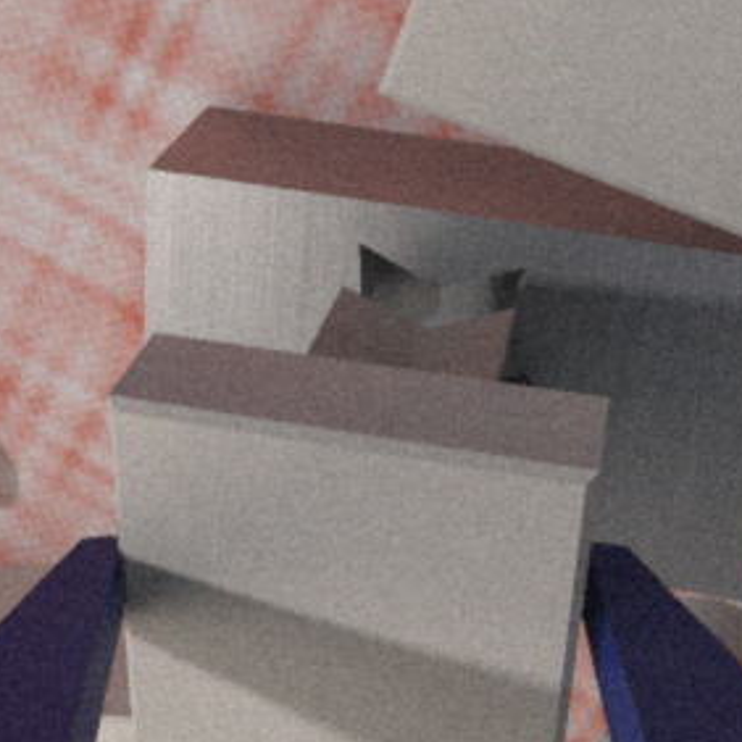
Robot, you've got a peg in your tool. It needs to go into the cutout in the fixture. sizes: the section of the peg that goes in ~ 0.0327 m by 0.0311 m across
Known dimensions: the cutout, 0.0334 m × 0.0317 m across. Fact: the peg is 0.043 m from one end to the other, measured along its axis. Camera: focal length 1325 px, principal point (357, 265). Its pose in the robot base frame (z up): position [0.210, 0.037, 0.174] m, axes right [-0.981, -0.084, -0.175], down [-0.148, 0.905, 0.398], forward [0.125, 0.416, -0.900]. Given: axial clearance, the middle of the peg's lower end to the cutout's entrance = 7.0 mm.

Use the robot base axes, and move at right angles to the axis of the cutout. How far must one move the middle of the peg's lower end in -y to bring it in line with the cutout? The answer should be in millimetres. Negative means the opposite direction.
1
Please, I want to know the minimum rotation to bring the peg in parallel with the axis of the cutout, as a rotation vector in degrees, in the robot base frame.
[3, -3, 0]
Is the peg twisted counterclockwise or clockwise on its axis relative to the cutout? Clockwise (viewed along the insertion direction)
counterclockwise
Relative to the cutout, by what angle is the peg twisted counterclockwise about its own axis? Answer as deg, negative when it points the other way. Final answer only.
3
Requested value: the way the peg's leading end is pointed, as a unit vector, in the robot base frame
[-0.05, -0.06, -1.00]
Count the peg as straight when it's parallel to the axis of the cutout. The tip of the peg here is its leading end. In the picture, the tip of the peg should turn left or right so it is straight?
left
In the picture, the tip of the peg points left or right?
right
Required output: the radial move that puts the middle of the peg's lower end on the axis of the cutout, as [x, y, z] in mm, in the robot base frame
[0.3, -1.2, 0.0]
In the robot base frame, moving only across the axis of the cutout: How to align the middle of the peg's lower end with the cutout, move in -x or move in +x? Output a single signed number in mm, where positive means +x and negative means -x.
0
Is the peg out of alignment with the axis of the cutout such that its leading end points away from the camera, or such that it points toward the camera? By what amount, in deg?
toward, 4°
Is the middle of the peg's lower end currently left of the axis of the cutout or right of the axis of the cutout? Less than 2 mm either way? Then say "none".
none
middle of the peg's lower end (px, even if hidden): (424, 392)
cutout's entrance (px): (430, 357)
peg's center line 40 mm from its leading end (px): (344, 612)
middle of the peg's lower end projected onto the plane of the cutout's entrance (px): (431, 365)
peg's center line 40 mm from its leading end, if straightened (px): (369, 598)
